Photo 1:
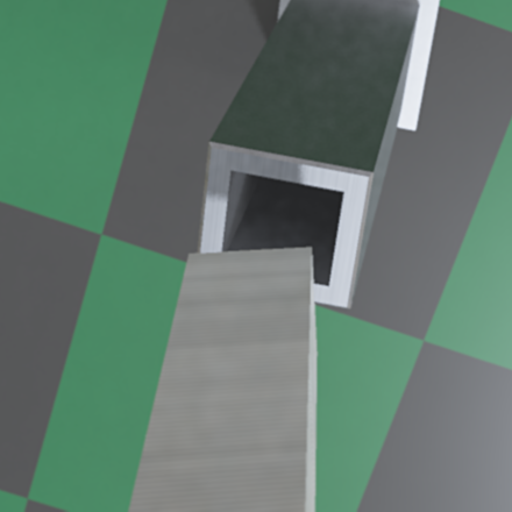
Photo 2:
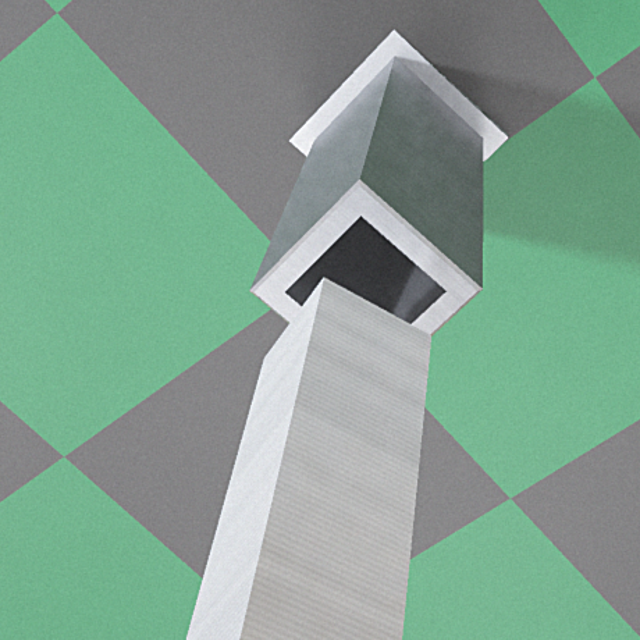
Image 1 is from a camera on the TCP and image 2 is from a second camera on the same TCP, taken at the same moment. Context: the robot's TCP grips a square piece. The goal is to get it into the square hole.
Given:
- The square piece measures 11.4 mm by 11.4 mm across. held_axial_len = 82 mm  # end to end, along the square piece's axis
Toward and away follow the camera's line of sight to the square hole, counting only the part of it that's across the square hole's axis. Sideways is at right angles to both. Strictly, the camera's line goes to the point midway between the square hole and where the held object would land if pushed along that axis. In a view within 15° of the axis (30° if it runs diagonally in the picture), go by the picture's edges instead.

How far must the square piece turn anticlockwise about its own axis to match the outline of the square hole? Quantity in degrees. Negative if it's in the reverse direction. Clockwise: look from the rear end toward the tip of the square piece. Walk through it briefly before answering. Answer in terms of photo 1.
Across its tip, its midline runs from [200, 304] to [308, 297]
Matched to the square hole, that would run from [200, 295] to [307, 306]
So it's rolled about 10° anticlockwise
=> -10
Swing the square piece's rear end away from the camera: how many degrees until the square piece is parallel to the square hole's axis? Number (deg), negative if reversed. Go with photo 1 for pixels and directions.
8
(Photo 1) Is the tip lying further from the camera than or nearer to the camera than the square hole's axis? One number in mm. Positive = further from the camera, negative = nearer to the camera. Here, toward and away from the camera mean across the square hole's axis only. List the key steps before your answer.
Photo 1: tip at [254, 301], square hole at [281, 229]
Photo 2: tip at [347, 343], square hole at [365, 291]
Let g be the gap along the axis, d the offset away from photo 1's camera, and s the offset to the right in photo 1
s ≈ 0.1 mm
In photo 1 it looks 7.3 mm out along the axis: 0.54 g + 0.84 d = 7.3
In photo 2 it looks 5.1 mm out along the axis: 0.44 g - 0.61 d + 0.66 s = 5.1
Solving: g = 12.4 mm, d = 0.7 mm
=> 0.7
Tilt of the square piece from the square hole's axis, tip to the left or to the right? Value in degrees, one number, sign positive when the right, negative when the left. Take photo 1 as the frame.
-7
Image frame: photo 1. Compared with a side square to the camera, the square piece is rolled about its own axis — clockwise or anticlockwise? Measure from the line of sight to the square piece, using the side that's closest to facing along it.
anticlockwise
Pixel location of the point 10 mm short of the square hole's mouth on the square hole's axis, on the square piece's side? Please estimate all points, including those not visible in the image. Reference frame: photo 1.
[260, 281]
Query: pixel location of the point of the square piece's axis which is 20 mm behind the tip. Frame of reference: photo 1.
[241, 421]
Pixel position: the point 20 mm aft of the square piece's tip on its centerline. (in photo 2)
[317, 500]
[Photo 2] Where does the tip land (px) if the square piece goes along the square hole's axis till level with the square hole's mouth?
[360, 287]
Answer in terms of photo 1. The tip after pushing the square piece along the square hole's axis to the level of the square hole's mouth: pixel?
[280, 235]
